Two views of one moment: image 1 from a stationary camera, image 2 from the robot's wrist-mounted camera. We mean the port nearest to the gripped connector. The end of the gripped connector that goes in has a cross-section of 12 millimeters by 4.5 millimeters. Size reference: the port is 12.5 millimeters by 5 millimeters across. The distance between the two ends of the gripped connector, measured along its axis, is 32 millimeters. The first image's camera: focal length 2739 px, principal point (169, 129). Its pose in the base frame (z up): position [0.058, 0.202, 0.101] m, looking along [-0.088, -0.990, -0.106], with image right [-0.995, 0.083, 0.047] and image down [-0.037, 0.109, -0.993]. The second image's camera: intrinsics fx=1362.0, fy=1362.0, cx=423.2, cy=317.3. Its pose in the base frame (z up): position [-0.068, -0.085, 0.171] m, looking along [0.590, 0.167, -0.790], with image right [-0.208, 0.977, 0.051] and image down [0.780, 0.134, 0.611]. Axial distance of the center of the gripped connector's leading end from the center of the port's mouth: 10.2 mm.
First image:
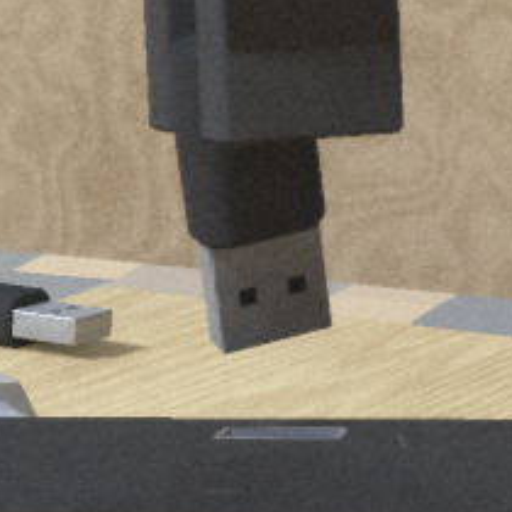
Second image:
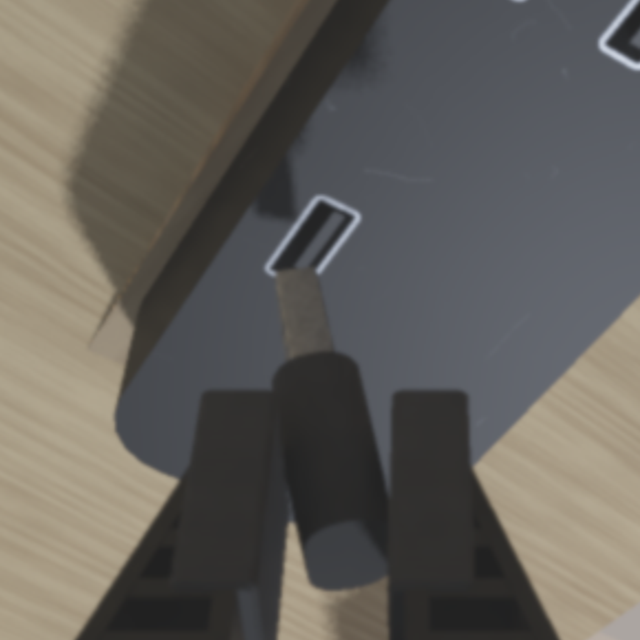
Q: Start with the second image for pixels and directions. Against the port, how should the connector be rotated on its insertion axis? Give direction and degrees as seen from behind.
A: Clockwise 32.0°
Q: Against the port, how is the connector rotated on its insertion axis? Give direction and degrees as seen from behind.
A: Anticlockwise 32.0°
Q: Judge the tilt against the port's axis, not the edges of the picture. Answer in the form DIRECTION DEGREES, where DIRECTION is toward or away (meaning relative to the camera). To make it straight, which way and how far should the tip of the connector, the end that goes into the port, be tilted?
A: away 7.4
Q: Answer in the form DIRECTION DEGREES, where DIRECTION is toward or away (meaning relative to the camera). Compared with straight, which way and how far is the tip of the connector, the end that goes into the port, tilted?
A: toward 7.4
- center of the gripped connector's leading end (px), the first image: (271, 334)
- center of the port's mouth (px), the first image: (280, 433)
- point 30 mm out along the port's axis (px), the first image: (267, 143)
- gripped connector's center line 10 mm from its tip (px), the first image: (259, 244)
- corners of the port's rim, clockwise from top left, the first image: (215, 438), (226, 428), (344, 429), (335, 439)
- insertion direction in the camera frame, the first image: [0.05, 1.00, 0.08]
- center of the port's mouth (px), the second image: (312, 243)
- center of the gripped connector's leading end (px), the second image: (298, 303)
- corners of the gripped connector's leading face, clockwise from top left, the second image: (273, 270), (315, 264), (320, 333), (281, 339)
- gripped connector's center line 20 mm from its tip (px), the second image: (329, 453)
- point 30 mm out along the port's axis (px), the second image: (293, 435)
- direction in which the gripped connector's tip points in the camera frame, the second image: [-0.21, -0.76, 0.61]
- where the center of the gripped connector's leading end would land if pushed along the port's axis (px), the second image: (304, 244)
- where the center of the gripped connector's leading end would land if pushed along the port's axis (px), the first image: (275, 432)
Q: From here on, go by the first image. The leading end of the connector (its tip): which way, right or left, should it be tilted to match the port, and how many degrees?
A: Left, 4.5°
